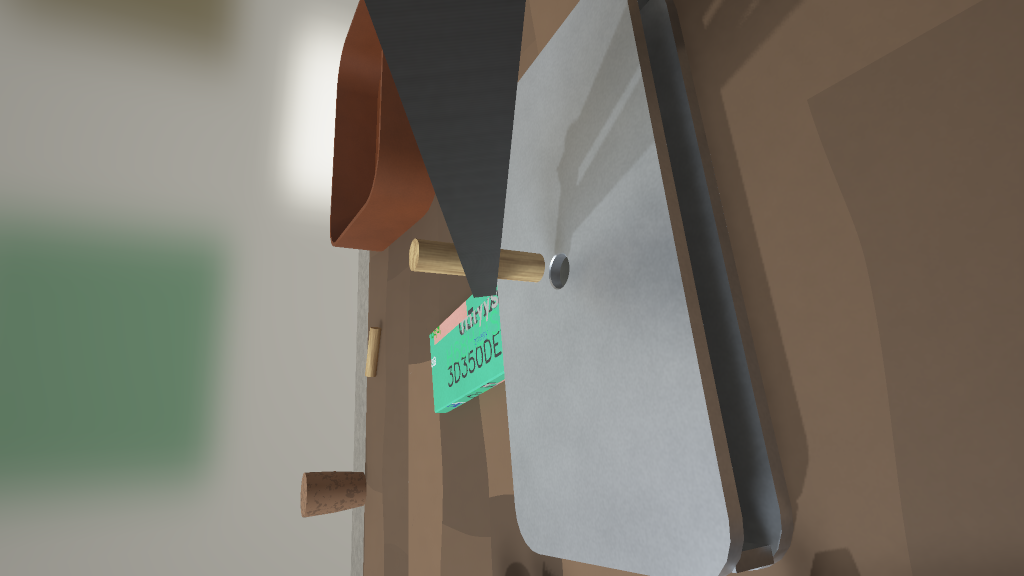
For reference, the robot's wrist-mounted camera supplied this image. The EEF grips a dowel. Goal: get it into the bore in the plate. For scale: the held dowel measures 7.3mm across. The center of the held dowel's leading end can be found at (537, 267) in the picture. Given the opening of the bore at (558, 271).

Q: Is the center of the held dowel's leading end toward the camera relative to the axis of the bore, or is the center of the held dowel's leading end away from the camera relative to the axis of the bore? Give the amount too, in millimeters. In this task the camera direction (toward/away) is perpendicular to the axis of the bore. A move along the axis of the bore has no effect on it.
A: Toward, 0.7 mm
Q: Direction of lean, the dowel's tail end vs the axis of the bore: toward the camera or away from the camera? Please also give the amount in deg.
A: 0°
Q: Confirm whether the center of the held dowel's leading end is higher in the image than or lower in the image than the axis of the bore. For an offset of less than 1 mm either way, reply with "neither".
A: neither
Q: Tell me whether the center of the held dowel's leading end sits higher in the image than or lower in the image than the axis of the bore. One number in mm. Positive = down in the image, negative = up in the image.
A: -0.2
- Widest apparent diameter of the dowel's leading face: 29 px
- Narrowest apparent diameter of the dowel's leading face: 15 px
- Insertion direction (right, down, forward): [0.88, 0.08, 0.47]
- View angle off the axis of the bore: 57°
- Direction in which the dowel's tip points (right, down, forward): [0.88, 0.07, 0.47]
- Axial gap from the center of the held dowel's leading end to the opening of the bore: 6.9 mm
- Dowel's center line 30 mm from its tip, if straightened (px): (423, 255)
